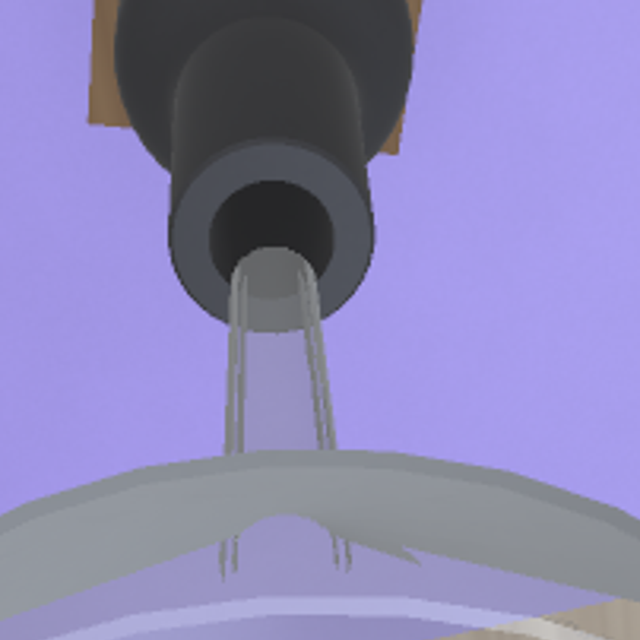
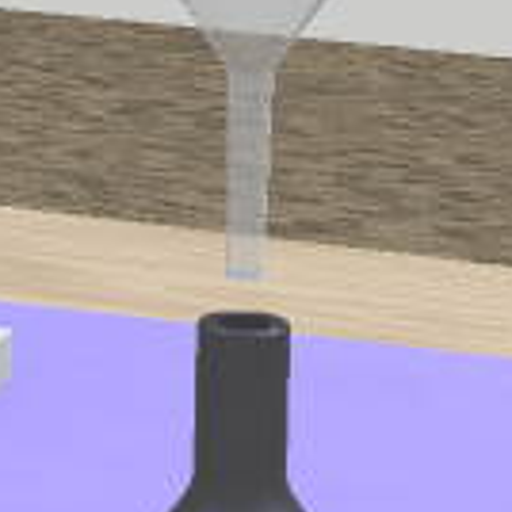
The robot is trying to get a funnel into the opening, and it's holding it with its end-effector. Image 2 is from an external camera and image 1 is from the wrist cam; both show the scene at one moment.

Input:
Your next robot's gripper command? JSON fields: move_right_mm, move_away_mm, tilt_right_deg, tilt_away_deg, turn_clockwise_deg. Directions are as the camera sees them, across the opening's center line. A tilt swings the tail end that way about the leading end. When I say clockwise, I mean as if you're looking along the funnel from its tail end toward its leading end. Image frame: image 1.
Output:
{"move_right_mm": 0.0, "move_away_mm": 0.0, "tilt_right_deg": 0, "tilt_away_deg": 0, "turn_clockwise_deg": 0}
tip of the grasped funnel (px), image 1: (273,286)
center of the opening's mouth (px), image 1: (271,241)
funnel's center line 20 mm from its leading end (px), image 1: (279,417)
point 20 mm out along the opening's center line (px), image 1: (276,361)
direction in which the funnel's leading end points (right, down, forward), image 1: [-0.01, -0.66, 0.75]
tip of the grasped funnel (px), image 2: (244,277)
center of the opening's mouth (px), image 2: (243,321)
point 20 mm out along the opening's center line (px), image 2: (246,210)
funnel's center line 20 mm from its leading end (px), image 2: (247,165)
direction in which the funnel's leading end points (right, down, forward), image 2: [-0.02, 1.00, 0.05]
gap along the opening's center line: 8 mm
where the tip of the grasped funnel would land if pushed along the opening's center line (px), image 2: (243,321)
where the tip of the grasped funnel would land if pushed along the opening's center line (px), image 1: (271,241)
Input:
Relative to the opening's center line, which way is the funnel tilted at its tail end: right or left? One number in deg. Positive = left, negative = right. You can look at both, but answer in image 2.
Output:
0
